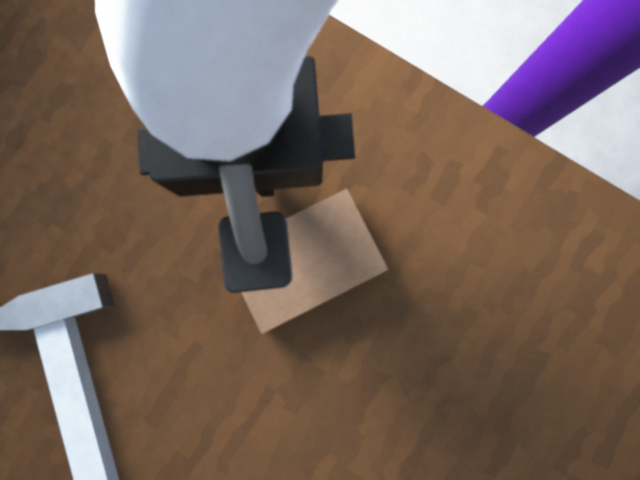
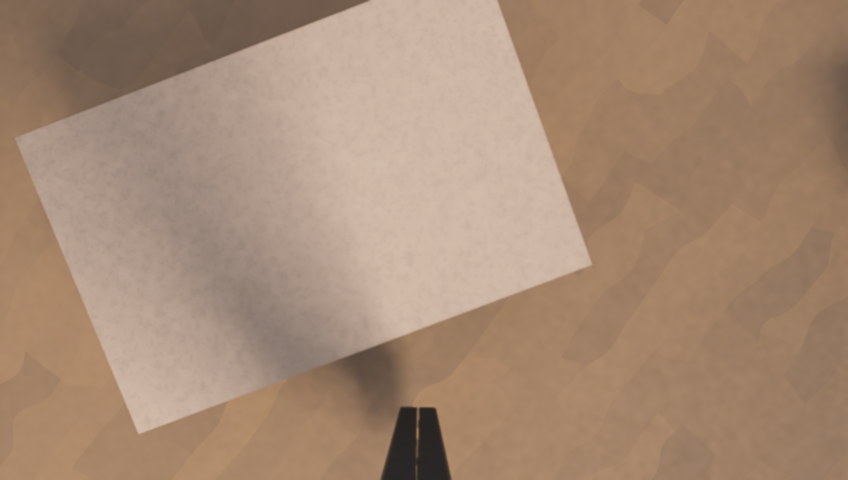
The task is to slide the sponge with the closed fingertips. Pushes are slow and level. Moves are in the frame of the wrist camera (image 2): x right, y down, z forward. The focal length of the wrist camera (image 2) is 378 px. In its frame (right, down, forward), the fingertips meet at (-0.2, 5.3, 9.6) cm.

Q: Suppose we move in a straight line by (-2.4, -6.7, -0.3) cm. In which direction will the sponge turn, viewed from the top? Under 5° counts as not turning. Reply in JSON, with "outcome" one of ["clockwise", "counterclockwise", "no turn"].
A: {"outcome": "no turn"}

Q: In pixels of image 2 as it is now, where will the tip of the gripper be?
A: (317, 182)

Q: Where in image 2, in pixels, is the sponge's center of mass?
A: (323, 205)

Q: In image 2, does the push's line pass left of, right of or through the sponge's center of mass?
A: Through it
